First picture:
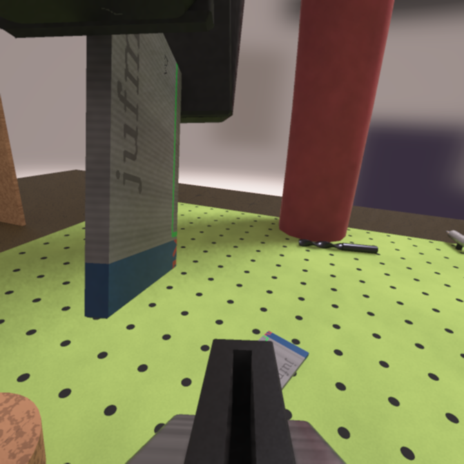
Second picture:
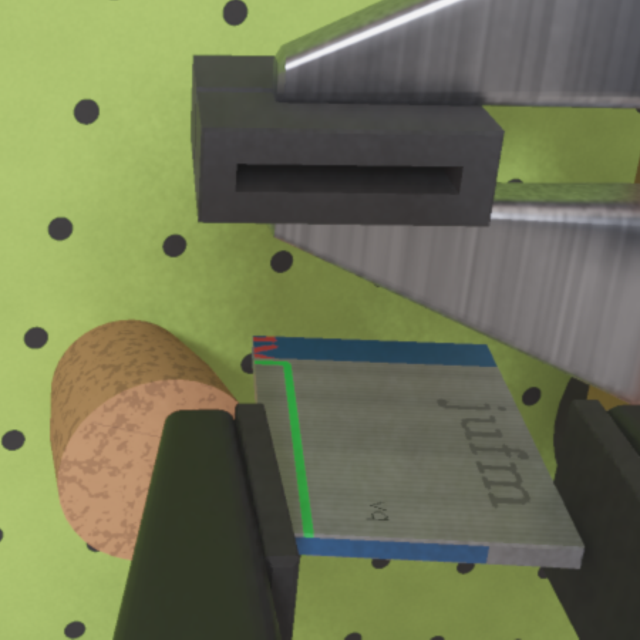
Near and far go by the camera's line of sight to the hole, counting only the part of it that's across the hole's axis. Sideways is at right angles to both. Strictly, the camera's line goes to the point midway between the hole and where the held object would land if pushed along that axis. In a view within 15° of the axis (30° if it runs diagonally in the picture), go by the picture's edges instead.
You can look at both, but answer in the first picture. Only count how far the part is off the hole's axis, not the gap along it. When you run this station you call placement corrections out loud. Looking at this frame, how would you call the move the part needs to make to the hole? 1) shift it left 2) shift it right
2

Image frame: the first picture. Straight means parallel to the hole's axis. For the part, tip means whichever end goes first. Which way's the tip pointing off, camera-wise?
Toward the camera.

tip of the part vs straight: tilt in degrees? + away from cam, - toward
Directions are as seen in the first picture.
-2°

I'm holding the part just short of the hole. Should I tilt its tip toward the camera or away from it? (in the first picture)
Away from the camera.

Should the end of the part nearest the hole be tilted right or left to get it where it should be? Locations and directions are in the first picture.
right

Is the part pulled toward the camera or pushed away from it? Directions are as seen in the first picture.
pushed

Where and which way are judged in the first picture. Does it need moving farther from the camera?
No.

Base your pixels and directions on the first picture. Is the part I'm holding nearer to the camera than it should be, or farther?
It's farther than it should be.
